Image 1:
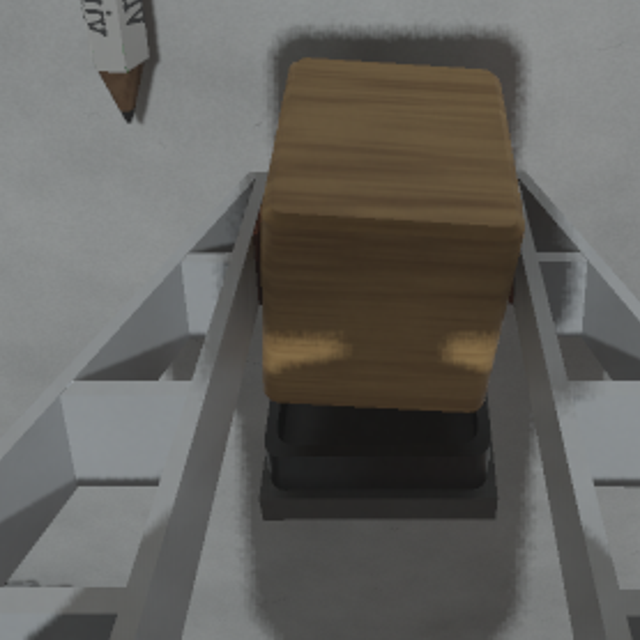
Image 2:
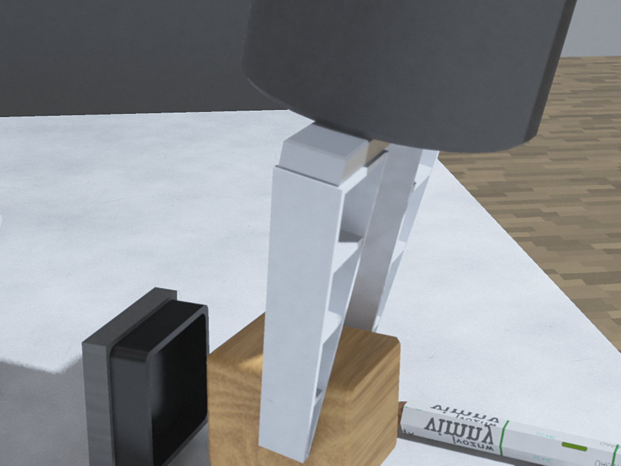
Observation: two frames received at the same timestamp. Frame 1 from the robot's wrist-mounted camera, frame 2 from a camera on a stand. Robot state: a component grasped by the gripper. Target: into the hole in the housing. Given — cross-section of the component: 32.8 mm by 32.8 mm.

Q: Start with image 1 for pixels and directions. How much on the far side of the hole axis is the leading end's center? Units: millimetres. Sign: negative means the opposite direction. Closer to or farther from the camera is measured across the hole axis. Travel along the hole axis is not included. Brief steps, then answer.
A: Image 1: leading end at (376, 310), hole at (379, 347)
Image 2: leading end at (237, 386), hole at (180, 389)
Let g be the gap along the axis, d the offset away from image 1's camera, and s the offset to the right in image 1
s ≈ -0.2 mm
In image 1 it looks 5.5 mm out along the axis: 0.54 g + 0.84 d = 5.5
In image 2 it looks 14.4 mm out along the axis: 0.91 g + 0.23 d - 0.34 s = 14.4
Solving: g = 16.8 mm, d = -4.3 mm
Answer: -4.3
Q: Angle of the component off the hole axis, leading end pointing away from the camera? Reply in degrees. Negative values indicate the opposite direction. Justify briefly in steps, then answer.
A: Leading end at (376, 310)
30 mm back along its center line: (390, 180)
If it were straight, that would be at (370, 179)
The difference has a component of 1.0 px nearer to the camera
At about 5.2 px/mm, that's 1.0 / 5.2 = 0.2 mm
Its back end leans asin(0.2 / 30) = 0° that way
Answer: 0
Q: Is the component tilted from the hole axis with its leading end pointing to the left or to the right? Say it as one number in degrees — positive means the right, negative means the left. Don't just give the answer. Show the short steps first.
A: Leading end at (376, 310)
30 mm back along its center line: (390, 180)
If it were straight, that would be at (370, 179)
The difference has a component of 19.3 px to the right
At about 6.91 px/mm, that's 19.3 / 6.91 = 2.8 mm
Its back end leans asin(2.8 / 30) = 5° that way, so its leading end points to the left
Answer: -5
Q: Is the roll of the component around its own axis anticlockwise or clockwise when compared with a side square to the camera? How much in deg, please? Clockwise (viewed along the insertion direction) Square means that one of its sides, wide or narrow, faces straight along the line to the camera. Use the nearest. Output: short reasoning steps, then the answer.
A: Across its leading end, its midline runs from (283, 305) to (468, 315)
Square to the camera, that would run from (284, 299) to (468, 321)
So it's rolled about 4° anticlockwise
Answer: anticlockwise, 4°
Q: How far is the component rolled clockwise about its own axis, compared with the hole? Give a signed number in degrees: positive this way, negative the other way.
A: 0
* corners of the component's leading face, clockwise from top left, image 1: (294, 229), (462, 239), (476, 409), (269, 398)
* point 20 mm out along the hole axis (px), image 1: (376, 275)
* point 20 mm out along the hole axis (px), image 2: (248, 402)
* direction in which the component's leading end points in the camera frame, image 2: [-0.90, -0.15, 0.41]
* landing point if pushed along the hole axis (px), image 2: (179, 375)
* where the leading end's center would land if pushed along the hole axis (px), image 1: (379, 371)
